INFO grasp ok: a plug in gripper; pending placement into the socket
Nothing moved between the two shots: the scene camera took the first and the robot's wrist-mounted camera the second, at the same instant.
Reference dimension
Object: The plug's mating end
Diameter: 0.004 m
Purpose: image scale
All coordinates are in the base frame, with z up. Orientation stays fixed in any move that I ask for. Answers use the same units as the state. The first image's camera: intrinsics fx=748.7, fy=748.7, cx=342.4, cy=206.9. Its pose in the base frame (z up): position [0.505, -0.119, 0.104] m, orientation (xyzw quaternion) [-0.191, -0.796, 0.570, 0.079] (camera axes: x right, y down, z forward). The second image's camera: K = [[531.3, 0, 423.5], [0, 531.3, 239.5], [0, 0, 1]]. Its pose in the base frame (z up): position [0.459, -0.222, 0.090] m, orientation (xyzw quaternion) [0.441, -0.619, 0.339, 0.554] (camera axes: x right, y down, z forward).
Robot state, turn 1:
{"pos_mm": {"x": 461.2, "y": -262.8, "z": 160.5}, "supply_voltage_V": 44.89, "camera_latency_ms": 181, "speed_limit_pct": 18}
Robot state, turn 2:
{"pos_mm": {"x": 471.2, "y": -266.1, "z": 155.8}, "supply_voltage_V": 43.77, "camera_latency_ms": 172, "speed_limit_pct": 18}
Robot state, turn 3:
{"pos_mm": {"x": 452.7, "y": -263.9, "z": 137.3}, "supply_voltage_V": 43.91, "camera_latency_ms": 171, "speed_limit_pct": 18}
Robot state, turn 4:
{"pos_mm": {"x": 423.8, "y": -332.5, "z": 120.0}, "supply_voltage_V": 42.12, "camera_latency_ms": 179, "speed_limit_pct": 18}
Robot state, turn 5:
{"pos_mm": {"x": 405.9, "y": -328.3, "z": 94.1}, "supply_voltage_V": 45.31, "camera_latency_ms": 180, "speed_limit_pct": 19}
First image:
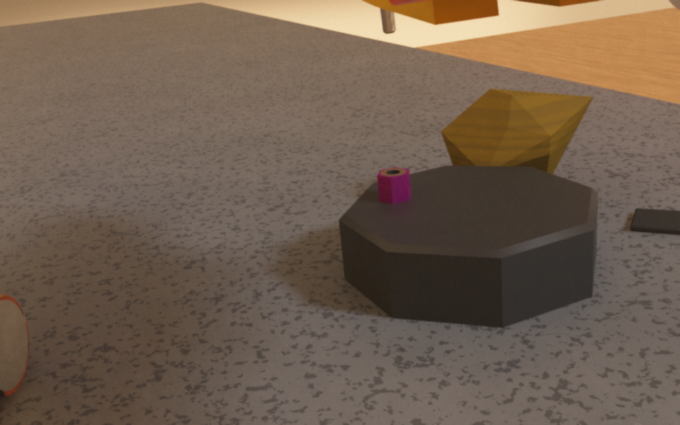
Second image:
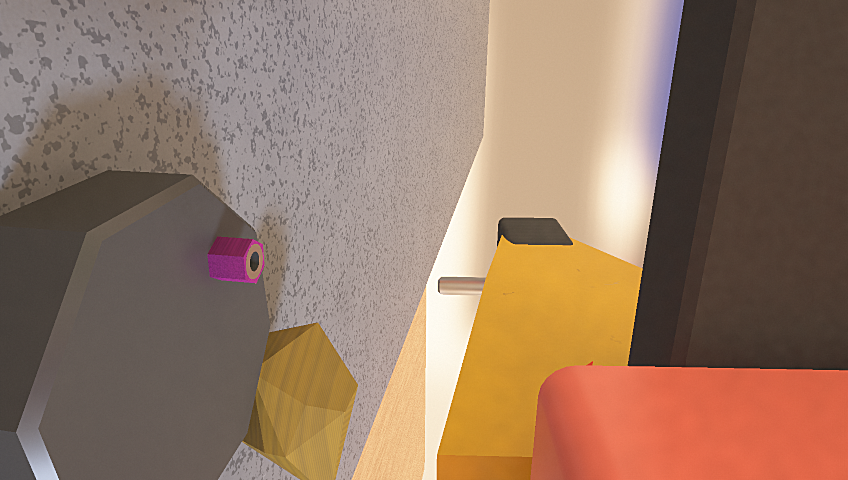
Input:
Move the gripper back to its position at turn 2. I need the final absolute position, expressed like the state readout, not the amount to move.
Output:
{"x": 471.2, "y": -266.1, "z": 155.8}
